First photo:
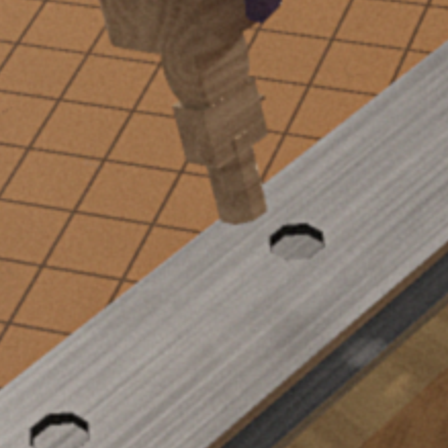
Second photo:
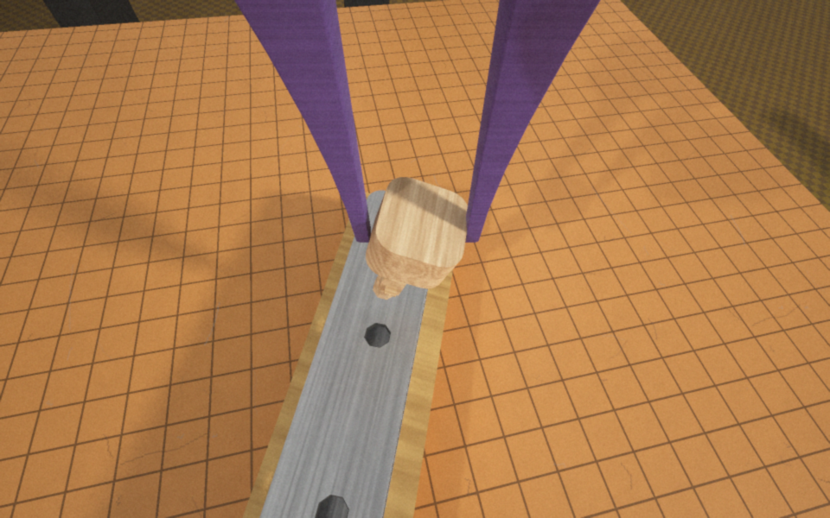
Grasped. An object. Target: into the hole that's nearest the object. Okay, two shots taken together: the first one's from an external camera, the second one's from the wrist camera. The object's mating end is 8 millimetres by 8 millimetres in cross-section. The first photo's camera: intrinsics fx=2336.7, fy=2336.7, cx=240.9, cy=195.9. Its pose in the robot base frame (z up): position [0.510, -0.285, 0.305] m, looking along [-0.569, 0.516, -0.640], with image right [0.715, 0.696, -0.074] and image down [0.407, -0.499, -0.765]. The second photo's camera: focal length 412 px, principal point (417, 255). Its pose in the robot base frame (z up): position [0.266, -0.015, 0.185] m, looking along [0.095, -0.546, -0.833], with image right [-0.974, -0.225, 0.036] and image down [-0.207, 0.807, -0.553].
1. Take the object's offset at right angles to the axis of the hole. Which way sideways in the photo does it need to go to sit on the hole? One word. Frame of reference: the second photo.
left
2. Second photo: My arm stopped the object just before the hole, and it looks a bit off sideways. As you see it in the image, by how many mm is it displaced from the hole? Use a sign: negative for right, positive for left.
-4 mm
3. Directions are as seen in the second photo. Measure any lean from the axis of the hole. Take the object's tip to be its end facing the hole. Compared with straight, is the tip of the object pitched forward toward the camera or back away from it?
The tip is pitched back away from the camera.
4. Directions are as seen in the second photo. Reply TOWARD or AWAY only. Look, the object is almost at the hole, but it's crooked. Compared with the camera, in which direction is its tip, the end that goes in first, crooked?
AWAY
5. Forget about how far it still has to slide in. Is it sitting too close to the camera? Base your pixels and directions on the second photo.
No
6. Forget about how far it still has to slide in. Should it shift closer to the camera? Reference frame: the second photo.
Yes
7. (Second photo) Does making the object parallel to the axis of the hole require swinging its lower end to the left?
no
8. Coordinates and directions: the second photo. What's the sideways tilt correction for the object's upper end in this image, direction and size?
Left, 13°
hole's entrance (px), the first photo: (296, 241)
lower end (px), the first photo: (243, 213)
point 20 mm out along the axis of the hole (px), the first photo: (289, 151)
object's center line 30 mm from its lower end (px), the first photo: (203, 50)
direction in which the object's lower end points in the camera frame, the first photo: [0.22, 0.88, 0.43]
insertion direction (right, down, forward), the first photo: [0.07, 0.77, 0.64]
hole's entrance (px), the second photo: (377, 334)
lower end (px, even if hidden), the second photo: (384, 288)
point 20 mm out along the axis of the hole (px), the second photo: (374, 311)
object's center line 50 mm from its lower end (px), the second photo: (424, 220)
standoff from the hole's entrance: 15 mm
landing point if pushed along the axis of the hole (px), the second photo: (385, 307)
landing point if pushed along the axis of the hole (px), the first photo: (249, 278)
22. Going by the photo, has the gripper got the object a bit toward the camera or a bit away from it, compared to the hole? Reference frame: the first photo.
A bit toward the camera, 8 mm.
